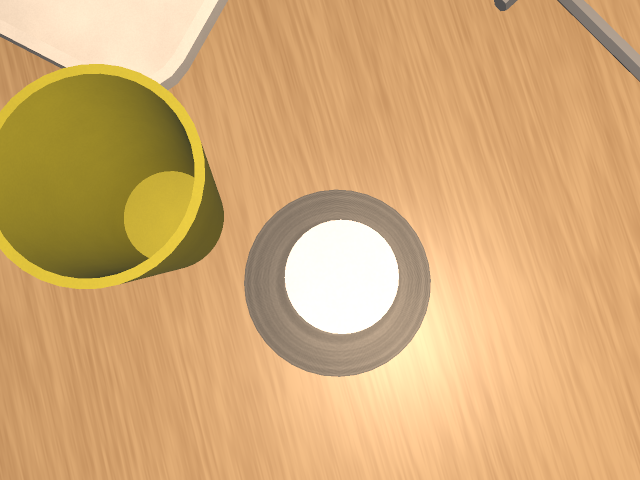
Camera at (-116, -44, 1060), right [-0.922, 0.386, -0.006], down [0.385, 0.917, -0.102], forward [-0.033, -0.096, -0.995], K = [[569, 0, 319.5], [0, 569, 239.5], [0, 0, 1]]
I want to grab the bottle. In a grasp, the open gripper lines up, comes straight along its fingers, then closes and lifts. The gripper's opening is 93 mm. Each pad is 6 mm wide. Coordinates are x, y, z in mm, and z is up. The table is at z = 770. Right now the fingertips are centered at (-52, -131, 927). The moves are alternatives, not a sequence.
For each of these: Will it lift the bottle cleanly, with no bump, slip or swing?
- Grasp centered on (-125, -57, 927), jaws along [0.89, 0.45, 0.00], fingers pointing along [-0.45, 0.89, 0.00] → No
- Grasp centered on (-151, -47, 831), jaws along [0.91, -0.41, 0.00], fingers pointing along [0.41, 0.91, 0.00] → No
